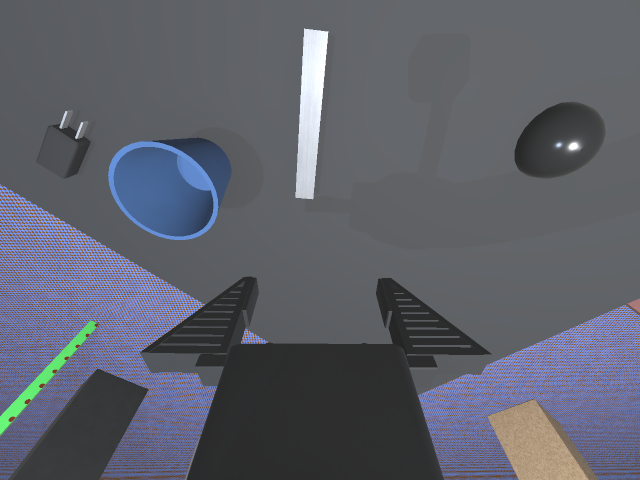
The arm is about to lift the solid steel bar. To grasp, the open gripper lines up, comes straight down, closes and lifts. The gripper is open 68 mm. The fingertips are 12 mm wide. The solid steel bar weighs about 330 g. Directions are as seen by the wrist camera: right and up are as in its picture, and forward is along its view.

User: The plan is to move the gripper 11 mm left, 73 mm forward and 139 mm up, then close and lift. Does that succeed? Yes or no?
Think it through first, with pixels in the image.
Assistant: Open fingertips: (265, 106) and (344, 108)
Their height above the table: 10 mm
Way in: clear.
The fingers overlap it by 8 mm from their tips.
Width at the pads: 17 mm
Once gripped, the pads press on it head-on.
Weight: about 330 g
Center of mass: (309, 125), 15 mm horizontally from the middle of where it's gripped
The pads can hold that.
Answer: Yes

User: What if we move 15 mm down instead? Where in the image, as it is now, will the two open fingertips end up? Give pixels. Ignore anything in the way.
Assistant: (257, 310) and (376, 311)

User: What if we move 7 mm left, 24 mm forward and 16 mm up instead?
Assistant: (255, 254) and (358, 255)

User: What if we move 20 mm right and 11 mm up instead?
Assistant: (293, 264) and (412, 265)

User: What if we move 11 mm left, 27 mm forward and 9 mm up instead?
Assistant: (250, 265) and (351, 266)
